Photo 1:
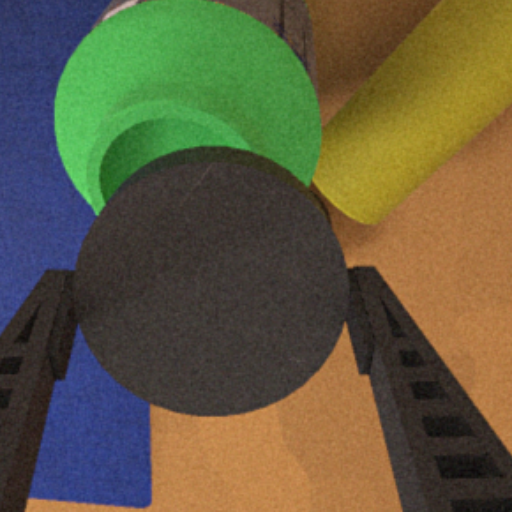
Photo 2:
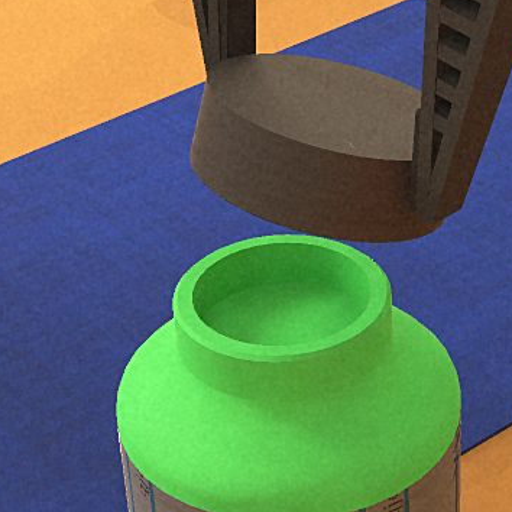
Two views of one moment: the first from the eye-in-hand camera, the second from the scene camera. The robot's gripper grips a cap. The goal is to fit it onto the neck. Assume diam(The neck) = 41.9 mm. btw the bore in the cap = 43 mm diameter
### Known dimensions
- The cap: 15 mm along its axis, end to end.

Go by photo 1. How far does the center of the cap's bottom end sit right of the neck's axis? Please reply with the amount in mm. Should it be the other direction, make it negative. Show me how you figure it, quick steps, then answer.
Leading end at (213, 267), neck at (174, 188)
Gap along the axis ≈ 29.0 mm
Pushed straight on, it lands at (225, 189)
Its miss has a component of 50.0 px right
Scale that way ≈ 4.44 px/mm
Offset = 50.0 / 4.44 = 11.3 mm
Answer: 11.3
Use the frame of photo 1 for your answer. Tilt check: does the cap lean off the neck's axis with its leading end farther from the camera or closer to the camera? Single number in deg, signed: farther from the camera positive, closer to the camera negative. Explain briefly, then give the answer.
Leading end at (213, 267)
10 mm back along its center line: (212, 287)
If it were straight, that would be at (208, 301)
The difference has a component of 13.1 px closer to the camera
At about 4.32 px/mm, that's 13.1 / 4.32 = 3.0 mm
Its rear end leans asin(3.0 / 10) = 17° that way, so its leading end points farther from the camera
Answer: 17
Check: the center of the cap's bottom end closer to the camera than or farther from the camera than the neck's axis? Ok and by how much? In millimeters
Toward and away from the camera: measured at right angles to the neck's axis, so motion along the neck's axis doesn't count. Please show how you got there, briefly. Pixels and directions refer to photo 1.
Photo 1: leading end at (213, 267), neck at (174, 188)
Photo 2: leading end at (318, 183), neck at (281, 291)
Let g be the gap along the axis, d the offset away from photo 1's camera, and s the offset to the right in photo 1
s ≈ 11.3 mm
In photo 1 it looks 12.5 mm out along the axis: 0.53 g + 0.85 d - 0.06 s = 12.5
In photo 2 it looks 18.9 mm out along the axis: 0.82 g - 0.27 d - 0.5 s = 18.9
Solving: g = 29.1 mm, d = -2.6 mm
Answer: closer, 2.6 mm
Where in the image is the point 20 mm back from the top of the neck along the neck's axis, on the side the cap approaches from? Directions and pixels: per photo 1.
(160, 238)
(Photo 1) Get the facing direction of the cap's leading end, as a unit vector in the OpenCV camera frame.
[-0.02, -0.35, 0.94]
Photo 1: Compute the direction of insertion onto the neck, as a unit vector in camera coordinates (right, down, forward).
[0.06, -0.61, 0.79]
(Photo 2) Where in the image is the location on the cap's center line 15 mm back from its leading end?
(337, 105)
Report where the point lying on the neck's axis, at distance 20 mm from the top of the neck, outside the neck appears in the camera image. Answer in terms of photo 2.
(276, 203)
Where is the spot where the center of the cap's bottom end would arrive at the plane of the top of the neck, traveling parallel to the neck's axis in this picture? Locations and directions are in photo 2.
(323, 316)
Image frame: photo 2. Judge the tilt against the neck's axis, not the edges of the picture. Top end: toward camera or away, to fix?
toward
